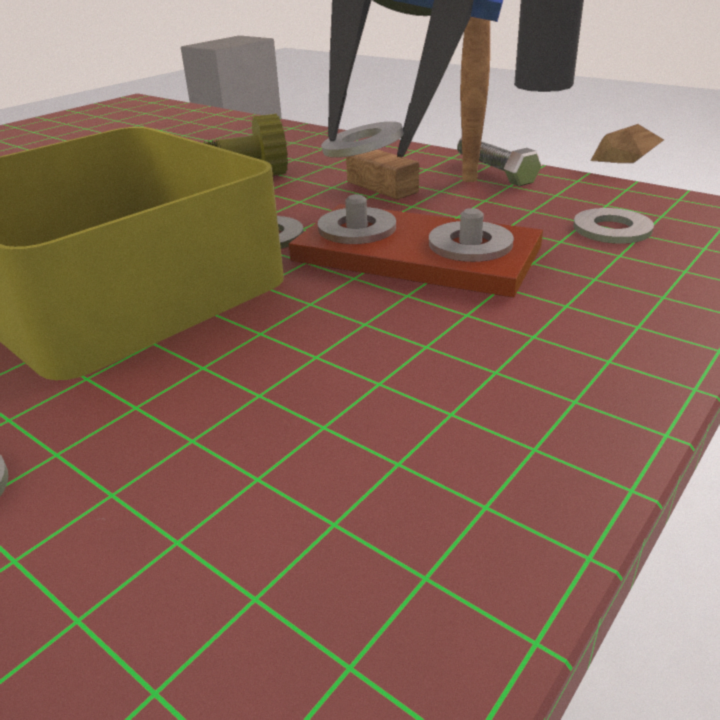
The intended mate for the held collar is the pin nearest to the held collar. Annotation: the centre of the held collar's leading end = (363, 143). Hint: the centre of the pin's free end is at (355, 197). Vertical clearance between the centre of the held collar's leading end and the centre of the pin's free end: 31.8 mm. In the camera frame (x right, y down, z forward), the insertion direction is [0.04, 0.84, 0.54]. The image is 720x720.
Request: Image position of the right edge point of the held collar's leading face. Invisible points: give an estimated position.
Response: (403, 132)

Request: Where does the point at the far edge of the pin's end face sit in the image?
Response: (355, 194)

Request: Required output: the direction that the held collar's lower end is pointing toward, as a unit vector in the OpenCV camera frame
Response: [0.24, 0.84, 0.49]

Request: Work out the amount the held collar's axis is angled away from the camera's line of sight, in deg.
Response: 77

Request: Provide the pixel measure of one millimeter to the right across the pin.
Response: 1.6

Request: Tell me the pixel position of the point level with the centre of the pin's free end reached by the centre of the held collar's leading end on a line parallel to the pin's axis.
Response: (365, 194)

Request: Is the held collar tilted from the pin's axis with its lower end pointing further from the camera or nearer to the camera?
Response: Nearer

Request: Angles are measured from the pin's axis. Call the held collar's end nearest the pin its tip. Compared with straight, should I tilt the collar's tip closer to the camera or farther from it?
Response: Farther from the camera.

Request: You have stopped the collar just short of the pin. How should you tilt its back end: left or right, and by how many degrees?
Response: Right, 12°

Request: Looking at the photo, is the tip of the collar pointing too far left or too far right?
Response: It's pointing too far right.

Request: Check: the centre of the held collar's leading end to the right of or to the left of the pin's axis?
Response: Right

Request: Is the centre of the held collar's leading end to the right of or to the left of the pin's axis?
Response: Right
